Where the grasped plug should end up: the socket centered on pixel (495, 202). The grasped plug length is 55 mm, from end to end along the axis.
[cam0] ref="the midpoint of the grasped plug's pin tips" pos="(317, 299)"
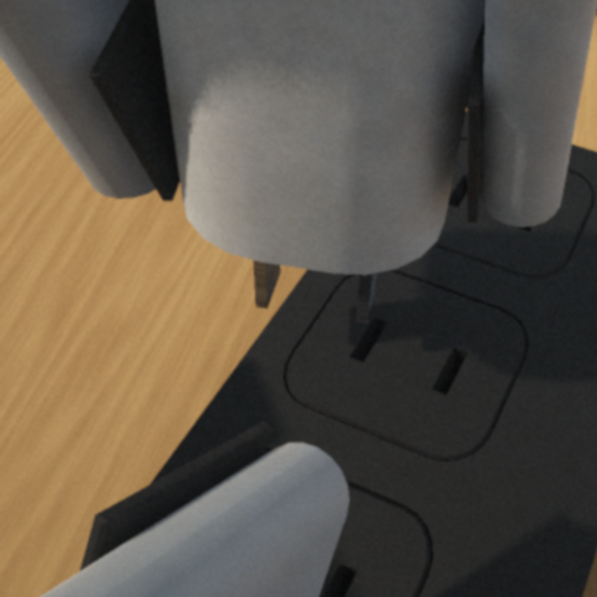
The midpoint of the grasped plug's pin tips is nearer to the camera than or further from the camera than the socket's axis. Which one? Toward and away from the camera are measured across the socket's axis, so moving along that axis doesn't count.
nearer
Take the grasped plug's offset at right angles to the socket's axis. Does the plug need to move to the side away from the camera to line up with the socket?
Yes
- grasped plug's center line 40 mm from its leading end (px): (327, 28)
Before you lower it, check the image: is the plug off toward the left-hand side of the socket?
Yes
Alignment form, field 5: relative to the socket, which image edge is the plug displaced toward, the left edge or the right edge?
Left edge
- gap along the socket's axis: 9 mm
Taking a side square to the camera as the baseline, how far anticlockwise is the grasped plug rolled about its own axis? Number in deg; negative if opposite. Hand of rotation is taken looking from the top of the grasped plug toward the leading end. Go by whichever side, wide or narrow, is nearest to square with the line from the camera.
-11
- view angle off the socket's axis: 41 degrees
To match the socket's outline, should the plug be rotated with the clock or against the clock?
with
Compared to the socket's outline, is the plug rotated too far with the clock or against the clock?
against
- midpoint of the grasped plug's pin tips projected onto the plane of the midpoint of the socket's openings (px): (328, 332)
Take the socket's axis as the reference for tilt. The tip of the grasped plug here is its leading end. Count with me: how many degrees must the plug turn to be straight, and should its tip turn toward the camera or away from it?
6 degrees, away from the camera.
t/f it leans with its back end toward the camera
false
